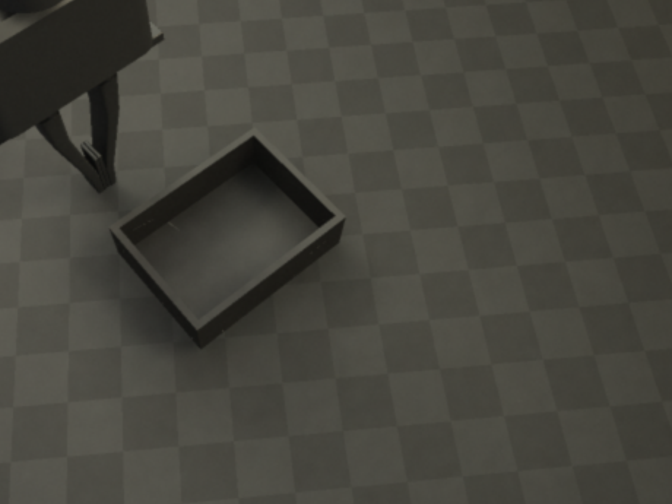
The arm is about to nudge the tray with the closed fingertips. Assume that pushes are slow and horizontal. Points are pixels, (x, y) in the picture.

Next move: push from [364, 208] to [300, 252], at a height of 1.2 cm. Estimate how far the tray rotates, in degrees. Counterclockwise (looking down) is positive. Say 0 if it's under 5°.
-16
